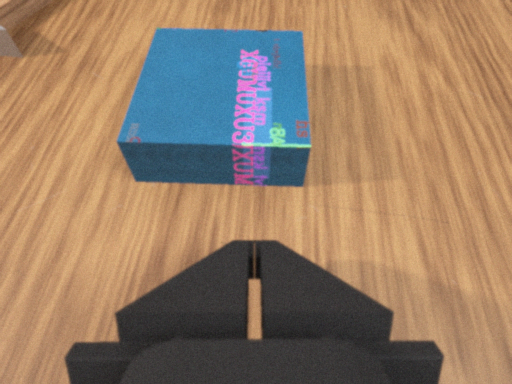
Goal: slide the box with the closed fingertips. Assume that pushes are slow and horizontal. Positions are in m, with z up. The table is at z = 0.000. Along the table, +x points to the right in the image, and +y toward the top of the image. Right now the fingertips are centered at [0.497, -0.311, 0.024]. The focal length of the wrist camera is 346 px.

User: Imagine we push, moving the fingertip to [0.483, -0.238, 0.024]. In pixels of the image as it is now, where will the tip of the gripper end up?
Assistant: [230, 130]

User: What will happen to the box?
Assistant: It slides along with almost no turn.

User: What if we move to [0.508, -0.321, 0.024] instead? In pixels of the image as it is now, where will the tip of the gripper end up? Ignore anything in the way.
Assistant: [280, 273]

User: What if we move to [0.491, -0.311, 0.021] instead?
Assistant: [242, 253]

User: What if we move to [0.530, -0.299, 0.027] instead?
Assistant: [327, 223]
